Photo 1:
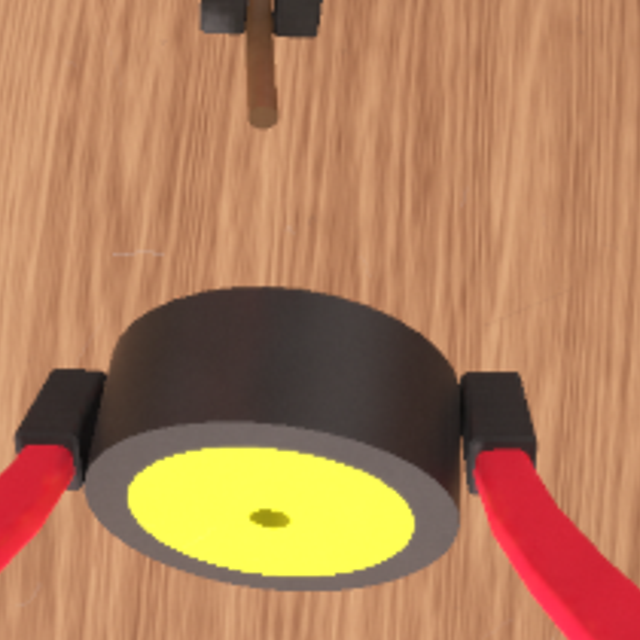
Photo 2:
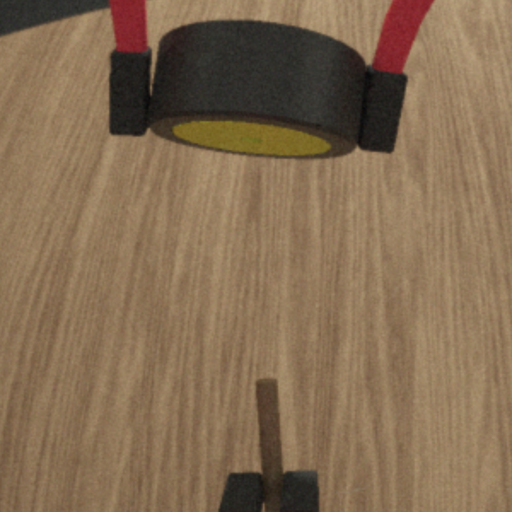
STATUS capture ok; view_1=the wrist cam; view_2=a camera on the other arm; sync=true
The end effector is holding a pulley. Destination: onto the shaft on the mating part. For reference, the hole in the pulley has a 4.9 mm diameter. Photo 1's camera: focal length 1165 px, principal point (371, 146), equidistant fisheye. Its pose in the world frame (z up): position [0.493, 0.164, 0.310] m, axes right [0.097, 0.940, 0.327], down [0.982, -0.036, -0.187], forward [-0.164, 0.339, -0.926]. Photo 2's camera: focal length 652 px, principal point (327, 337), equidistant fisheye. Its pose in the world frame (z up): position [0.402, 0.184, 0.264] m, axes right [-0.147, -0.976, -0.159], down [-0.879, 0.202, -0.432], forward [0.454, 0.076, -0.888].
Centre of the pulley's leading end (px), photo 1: (284, 389)
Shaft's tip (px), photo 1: (263, 118)
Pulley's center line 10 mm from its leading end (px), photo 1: (276, 459)
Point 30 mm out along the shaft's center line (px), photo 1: (271, 266)
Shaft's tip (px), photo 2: (266, 380)
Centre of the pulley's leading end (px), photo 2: (251, 139)
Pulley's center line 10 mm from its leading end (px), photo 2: (257, 93)
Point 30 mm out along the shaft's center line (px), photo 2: (258, 237)
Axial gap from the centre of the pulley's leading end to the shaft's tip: 50.3 mm
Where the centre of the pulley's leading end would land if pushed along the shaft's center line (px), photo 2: (263, 380)
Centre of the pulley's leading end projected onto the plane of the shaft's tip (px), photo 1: (267, 118)
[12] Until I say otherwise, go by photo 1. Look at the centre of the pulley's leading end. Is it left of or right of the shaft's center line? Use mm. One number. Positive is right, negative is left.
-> 0.6
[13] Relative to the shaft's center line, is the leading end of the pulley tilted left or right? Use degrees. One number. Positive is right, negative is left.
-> 8.9
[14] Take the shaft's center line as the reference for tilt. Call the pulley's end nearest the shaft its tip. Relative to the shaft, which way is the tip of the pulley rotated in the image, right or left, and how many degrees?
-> Right, 8.9 degrees
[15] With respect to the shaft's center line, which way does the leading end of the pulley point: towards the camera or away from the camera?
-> Towards
